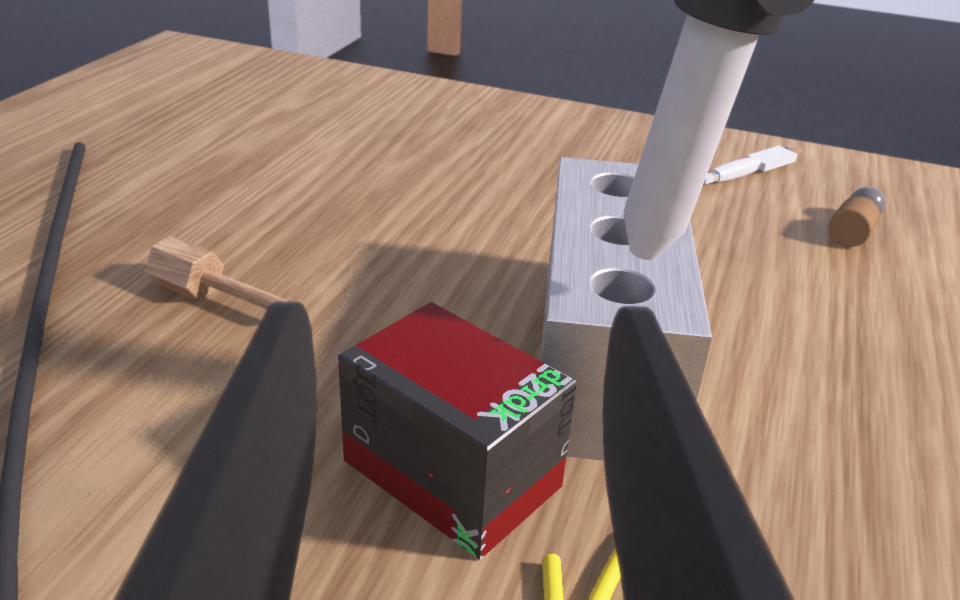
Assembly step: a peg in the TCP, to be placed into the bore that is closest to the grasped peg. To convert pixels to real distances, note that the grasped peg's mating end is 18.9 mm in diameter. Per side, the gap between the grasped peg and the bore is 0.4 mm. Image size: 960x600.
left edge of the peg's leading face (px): (629, 248)
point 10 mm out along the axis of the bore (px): (626, 258)
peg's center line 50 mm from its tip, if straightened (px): (671, 92)

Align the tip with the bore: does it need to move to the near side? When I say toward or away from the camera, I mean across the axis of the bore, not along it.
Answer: no

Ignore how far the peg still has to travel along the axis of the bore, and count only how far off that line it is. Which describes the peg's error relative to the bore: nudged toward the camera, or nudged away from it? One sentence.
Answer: It's nudged toward the camera.
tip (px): (643, 252)
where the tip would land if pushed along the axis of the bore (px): (635, 298)

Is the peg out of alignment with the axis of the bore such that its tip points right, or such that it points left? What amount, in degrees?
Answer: left, 8.2°

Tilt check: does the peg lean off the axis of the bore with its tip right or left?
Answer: left
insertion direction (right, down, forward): [-0.05, 0.83, 0.56]
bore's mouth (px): (622, 285)
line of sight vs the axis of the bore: 58.1°
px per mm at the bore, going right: 3.2
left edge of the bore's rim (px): (591, 280)
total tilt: 8.4°
